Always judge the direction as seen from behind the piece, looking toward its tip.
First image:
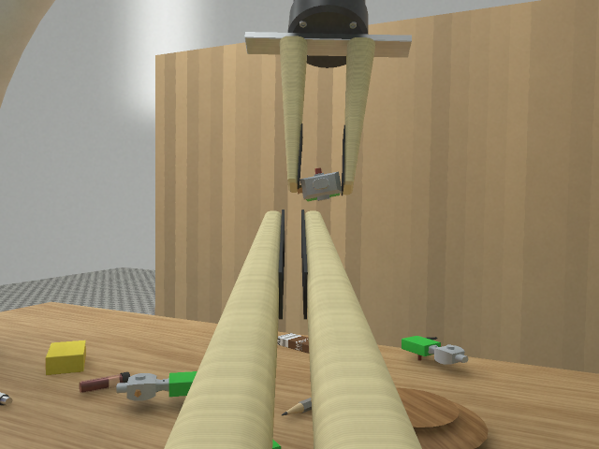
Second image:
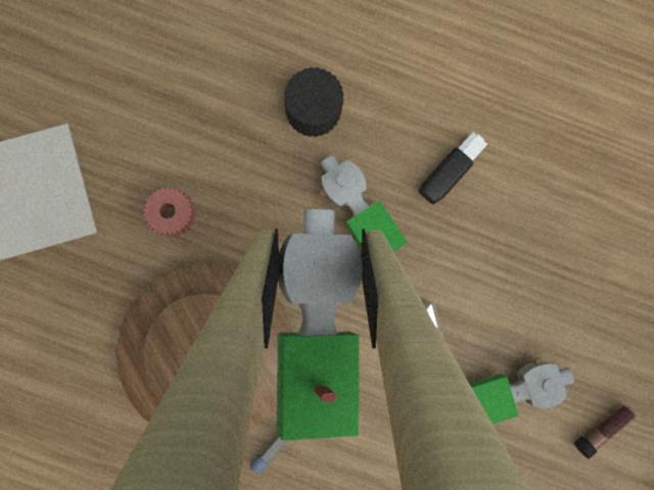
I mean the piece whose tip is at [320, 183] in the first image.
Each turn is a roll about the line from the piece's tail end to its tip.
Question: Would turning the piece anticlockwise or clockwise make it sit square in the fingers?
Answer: Anticlockwise
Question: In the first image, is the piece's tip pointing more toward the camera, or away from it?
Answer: Toward
